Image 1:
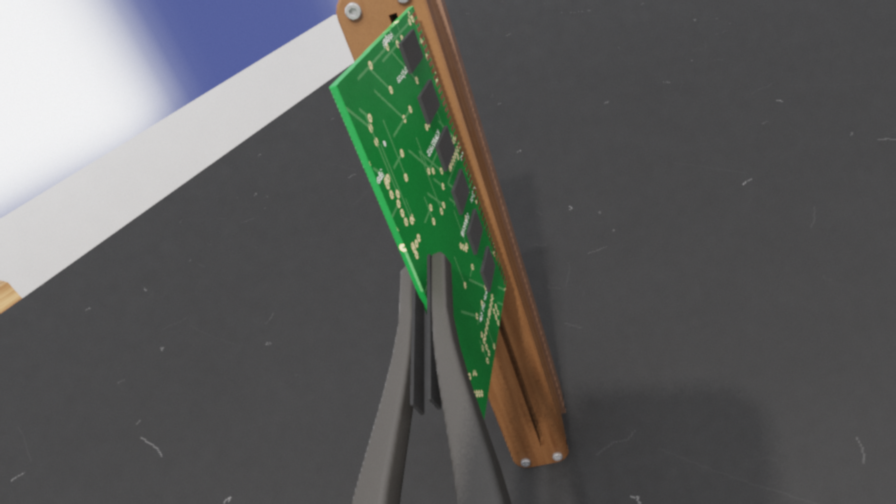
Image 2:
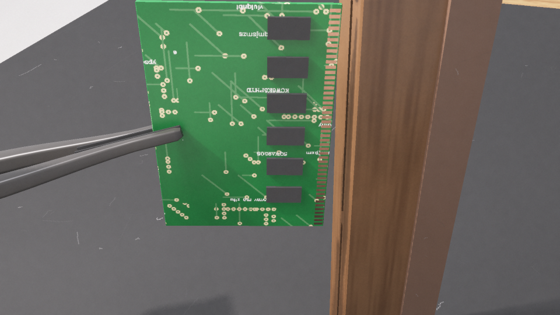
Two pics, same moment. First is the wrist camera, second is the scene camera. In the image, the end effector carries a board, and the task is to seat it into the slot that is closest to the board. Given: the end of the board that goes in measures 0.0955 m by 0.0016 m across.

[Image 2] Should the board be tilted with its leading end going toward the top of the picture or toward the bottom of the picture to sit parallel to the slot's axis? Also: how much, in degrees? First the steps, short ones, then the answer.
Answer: Leading end at (331, 129)
50 mm back along its center line: (197, 128)
If it were straight, that would be at (197, 147)
The difference has a component of 19.0 px toward the top of the picture
At about 2.73 px/mm, that's 19.0 / 2.73 = 7.0 mm
Its back end leans asin(7.0 / 50) = 8° that way, so its leading end points toward the bottom of the picture
Answer: Up, 8 degrees
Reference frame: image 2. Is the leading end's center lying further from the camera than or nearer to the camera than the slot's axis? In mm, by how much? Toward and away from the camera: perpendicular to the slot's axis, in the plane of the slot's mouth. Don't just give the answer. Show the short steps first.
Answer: Image 2: leading end at (331, 129), slot at (346, 121)
Image 1: leading end at (463, 160), slot at (443, 160)
Let g be the gap along the axis, d the offset away from image 2's camera, and s the offset downward in image 2
s ≈ 2.4 mm
In image 2 it looks 5.9 mm out along the axis: 0.97 g + 0.25 d = 5.9
In image 1 it looks 6.1 mm across the axis (right is positive): -0.61 d + 0.79 s = 6.1
Solving: g = 7.9 mm, d = -6.9 mm
Answer: Nearer, 6.9 mm
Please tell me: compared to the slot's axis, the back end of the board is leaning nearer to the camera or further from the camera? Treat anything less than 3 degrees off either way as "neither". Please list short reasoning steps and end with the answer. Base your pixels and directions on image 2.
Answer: If it were straight, the board would be seen about 77° from end-on
It's seen about 83° from end-on
Its back end leans 83 - 77 = 6° further from the camera, so its leading end points nearer to the camera
Answer: Further
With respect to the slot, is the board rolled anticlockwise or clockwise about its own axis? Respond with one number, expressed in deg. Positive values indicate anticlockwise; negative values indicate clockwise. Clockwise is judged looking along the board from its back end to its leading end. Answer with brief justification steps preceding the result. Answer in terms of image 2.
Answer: Across its leading end, its midline runs from (323, 220) to (341, 11)
Matched to the slot, that would run from (323, 219) to (341, 12)
So it's rolled about 1° anticlockwise
Answer: 1
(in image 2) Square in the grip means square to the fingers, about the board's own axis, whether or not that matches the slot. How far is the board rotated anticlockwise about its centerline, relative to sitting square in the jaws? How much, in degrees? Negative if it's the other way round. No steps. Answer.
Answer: -9
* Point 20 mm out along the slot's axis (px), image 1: (443, 189)
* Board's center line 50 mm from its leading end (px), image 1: (432, 247)
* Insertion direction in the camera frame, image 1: [0.01, -0.56, 0.83]
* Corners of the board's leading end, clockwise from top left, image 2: (341, 10), (341, 11), (323, 221), (323, 219)
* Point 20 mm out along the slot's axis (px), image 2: (295, 127)
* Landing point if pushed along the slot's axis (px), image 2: (351, 126)
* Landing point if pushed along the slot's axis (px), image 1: (462, 149)
